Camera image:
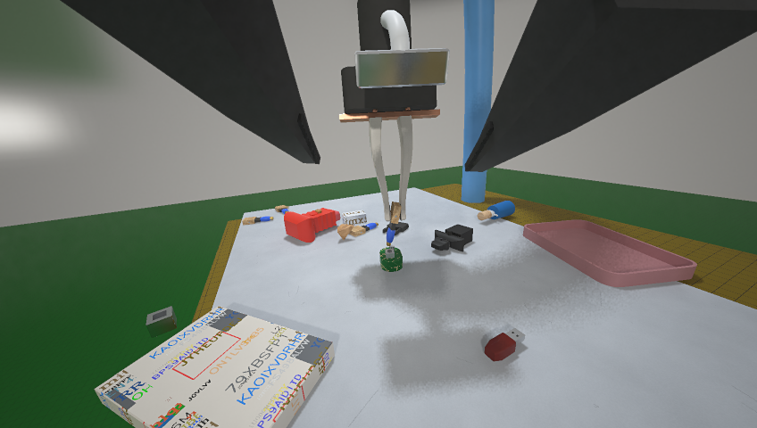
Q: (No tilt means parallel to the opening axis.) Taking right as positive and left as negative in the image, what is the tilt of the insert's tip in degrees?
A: -13°

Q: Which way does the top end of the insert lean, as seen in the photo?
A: Right

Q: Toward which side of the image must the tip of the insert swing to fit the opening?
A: Right

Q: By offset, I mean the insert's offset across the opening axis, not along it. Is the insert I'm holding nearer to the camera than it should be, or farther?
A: It's farther than it should be.
